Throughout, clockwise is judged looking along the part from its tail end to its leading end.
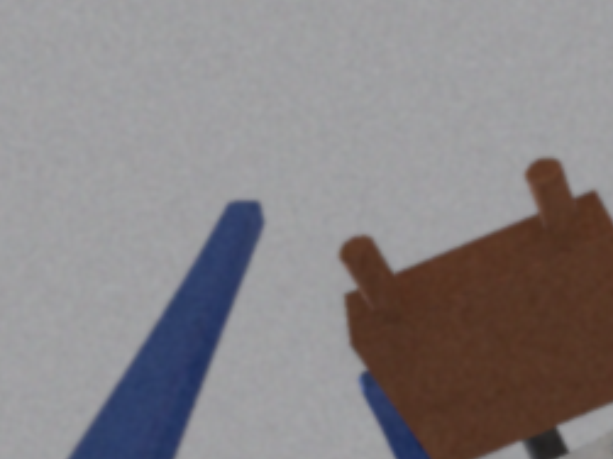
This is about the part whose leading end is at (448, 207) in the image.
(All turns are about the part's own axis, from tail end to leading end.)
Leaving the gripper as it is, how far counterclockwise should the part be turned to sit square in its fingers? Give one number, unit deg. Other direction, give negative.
-7
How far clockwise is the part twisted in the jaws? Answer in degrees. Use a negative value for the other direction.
-7
